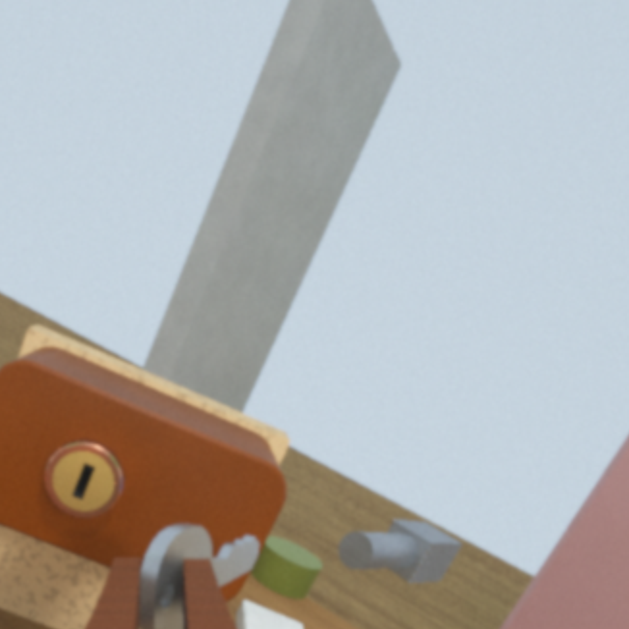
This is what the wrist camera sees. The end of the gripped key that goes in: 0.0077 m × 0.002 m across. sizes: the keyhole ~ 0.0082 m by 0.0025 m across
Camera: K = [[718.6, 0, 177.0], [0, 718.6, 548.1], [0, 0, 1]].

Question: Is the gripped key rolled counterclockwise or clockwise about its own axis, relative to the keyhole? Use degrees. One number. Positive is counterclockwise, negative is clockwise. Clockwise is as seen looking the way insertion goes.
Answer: 21
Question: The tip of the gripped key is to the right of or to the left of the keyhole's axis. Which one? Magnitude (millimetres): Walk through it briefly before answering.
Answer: Tip at (254, 547), keyhole at (83, 481)
Gap along the axis ≈ 12.5 mm
Pushed straight in, it lands at (249, 527)
Its miss has a component of 170.4 px right
Scale that way ≈ 4.46 px/mm
Offset = 170.4 / 4.46 = 38.2 mm
Answer: Right, 38.2 mm
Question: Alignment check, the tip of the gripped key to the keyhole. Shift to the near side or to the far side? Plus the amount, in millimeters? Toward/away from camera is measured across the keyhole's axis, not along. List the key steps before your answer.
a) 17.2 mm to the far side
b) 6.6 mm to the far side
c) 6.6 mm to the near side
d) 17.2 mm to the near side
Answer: Tip at (254, 547), keyhole at (83, 481)
Gap along the axis ≈ 12.5 mm
Pushed straight in, it lands at (249, 527)
Its miss has a component of 28.0 px to the far side
Scale that way ≈ 4.26 px/mm
Offset = 28.0 / 4.26 = 6.6 mm
Answer: c
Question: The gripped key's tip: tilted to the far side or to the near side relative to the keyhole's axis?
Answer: Far side
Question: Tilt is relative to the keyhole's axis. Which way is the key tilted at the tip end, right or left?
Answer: Right
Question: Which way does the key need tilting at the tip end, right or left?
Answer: Left
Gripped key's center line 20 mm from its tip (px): (212, 568)
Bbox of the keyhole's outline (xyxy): [71, 462, 95, 500]
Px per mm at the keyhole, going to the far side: 4.3
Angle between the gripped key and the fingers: 31 deg
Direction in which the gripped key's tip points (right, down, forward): [0.48, -0.19, 0.85]
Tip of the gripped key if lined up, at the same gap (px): (74, 498)
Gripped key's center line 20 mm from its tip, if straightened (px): (263, 586)
